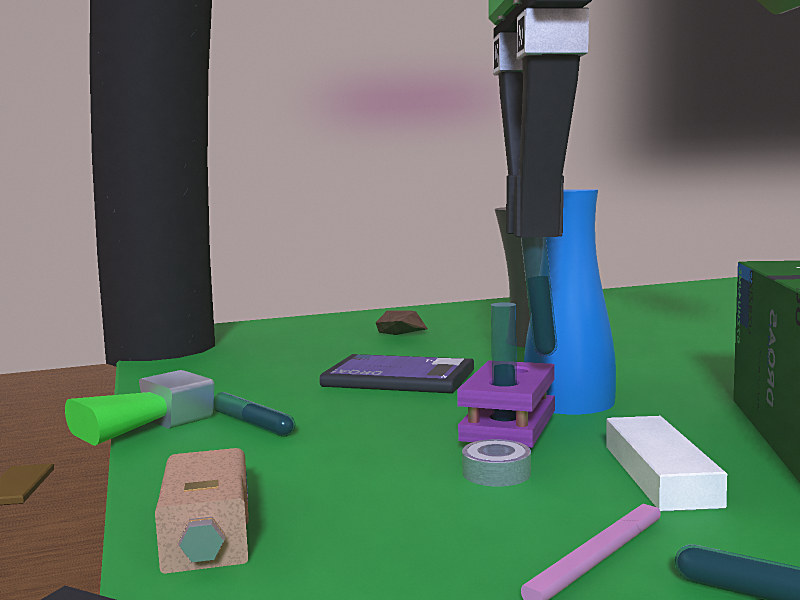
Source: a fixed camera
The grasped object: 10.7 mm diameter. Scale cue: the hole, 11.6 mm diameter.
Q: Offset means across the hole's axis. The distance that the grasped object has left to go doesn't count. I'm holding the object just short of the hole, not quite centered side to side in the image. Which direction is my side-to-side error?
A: Rightward.
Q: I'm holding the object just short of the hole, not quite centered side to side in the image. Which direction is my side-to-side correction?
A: Leftward.
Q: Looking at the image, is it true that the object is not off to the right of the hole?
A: No
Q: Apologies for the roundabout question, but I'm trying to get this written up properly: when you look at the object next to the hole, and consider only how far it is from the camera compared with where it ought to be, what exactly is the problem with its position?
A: It's too close to the camera
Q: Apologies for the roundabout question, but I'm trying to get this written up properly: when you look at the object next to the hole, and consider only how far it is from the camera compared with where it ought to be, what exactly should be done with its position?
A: Move it farther from the camera
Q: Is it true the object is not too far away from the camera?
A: Yes
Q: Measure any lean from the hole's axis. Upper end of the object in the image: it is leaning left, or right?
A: left
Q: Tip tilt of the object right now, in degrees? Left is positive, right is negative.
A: -6°
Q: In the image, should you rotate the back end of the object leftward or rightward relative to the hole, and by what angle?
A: Rightward, 6°
